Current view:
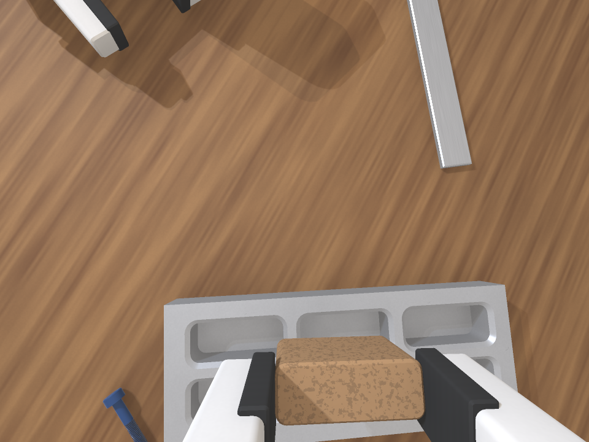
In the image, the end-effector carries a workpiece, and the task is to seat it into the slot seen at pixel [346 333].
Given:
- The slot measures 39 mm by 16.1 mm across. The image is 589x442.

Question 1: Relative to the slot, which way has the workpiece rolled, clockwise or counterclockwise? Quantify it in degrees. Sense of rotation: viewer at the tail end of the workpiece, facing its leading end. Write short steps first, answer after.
Across its leading end, its midline runs from [279, 360] to [386, 357]
Matched to the slot, that would run from [279, 362] to [386, 355]
So it's rolled about 2° clockwise
Answer: clockwise, 2 degrees
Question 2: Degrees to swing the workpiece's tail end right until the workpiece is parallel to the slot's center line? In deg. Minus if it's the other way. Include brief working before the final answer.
Leading end at [333, 358]
20 mm back along its center line: [347, 385]
If it were straight, that would be at [349, 390]
The difference has a component of 1.7 px left
At about 3.83 px/mm, that's 1.7 / 3.83 = 0.4 mm
Its tail end leans asin(0.4 / 20) = 1° that way, so its leading end points right
Answer: 1
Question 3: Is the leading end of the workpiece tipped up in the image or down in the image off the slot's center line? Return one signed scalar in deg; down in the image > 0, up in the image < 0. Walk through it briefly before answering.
Leading end at [333, 358]
20 mm back along its center line: [347, 385]
If it were straight, that would be at [349, 390]
The difference has a component of 4.4 px up in the image
At about 4.11 px/mm, that's 4.4 / 4.11 = 1.1 mm
Its tail end leans asin(1.1 / 20) = 3° that way, so its leading end points down in the image
Answer: 3
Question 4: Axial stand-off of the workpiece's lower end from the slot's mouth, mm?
26.4 mm
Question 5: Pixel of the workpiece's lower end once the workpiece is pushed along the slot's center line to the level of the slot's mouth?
[320, 334]
